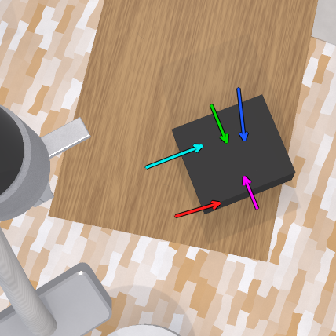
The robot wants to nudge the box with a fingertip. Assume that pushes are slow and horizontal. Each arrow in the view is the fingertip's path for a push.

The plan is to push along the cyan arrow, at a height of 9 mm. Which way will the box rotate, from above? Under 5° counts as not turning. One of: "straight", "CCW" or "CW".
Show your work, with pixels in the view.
The push goes from (146, 167) to (201, 146).
In the view, it goes mostly right.
The center of mass is at (233, 155).
The push's line passes above the center of mass.
Pushing right, above the center of mass, turns it clockwise.
Answer: CW
